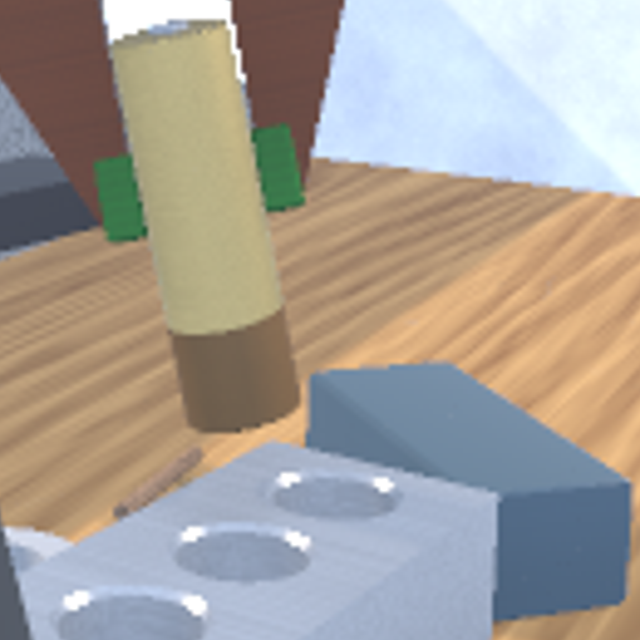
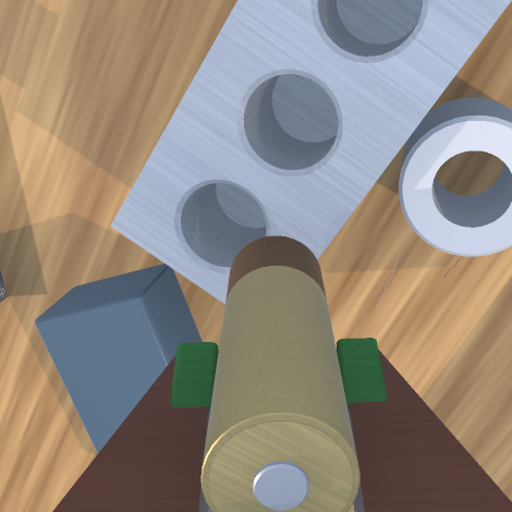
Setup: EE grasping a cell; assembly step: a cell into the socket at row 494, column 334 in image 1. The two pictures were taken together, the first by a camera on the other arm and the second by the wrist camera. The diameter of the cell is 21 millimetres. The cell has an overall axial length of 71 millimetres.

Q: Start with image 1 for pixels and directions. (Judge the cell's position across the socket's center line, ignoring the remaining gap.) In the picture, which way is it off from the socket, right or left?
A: left
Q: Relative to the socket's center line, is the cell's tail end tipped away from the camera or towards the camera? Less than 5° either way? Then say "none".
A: none
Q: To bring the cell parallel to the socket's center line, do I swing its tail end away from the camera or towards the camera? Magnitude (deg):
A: 2° away
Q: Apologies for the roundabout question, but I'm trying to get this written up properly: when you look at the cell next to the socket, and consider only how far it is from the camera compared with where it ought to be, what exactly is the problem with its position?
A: It's too far from the camera
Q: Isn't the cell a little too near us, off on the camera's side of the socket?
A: No
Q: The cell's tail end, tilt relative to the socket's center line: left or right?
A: left
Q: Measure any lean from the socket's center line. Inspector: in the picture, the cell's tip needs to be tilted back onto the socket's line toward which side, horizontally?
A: Left
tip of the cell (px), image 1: [244, 411]
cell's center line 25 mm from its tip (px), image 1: [218, 278]
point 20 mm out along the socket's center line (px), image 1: [339, 384]
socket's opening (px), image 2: [221, 227]
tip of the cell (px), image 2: [275, 278]
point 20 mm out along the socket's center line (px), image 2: [195, 258]
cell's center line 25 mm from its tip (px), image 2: [276, 328]
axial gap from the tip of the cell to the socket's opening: 12.4 mm
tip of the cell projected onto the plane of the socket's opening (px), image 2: [286, 258]
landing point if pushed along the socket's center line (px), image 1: [242, 478]
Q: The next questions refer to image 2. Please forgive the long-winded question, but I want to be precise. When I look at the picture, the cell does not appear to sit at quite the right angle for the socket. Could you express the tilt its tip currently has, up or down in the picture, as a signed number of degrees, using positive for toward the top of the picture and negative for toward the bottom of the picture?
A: -2°
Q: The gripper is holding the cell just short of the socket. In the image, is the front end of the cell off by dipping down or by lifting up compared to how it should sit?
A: down
